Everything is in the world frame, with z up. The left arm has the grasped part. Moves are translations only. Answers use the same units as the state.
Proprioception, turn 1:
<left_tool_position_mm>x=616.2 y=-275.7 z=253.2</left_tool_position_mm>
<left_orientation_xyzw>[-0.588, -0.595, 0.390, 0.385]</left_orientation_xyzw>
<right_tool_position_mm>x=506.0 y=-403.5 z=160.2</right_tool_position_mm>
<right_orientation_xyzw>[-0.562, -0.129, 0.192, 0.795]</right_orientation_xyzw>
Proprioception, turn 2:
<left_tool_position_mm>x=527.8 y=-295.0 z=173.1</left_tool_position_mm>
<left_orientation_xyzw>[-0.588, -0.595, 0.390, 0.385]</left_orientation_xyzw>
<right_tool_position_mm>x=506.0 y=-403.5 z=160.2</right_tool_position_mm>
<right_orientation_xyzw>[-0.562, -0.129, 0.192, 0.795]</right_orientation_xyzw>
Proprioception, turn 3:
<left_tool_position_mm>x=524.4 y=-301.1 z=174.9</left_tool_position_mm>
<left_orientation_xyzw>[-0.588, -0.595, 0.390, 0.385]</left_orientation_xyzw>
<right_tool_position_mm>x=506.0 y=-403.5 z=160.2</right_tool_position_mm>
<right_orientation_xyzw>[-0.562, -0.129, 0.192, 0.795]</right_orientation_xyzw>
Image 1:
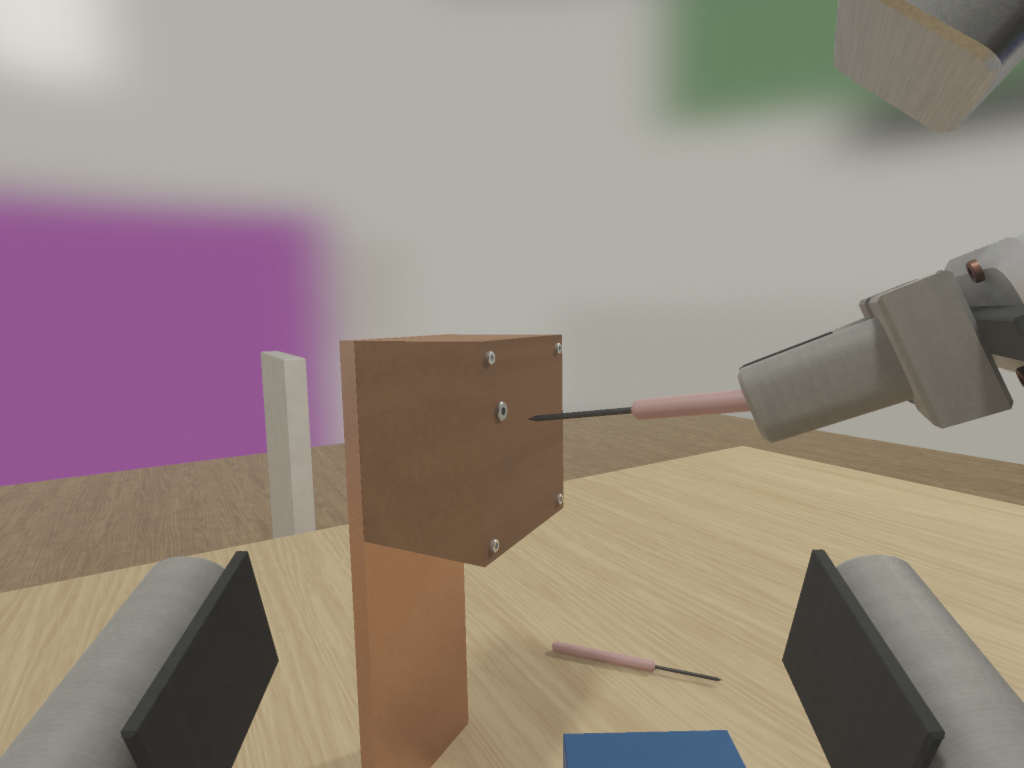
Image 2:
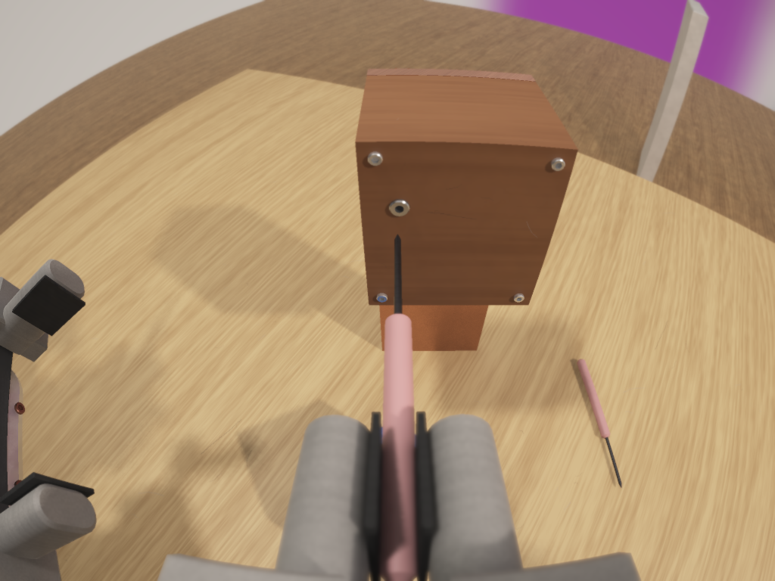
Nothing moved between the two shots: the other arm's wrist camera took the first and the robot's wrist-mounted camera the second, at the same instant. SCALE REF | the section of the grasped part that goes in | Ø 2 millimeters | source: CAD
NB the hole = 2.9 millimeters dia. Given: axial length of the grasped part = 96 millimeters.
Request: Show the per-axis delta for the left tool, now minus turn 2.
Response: x=-3.4 y=-6.1 z=1.8
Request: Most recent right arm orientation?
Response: [-0.562, -0.129, 0.192, 0.795]
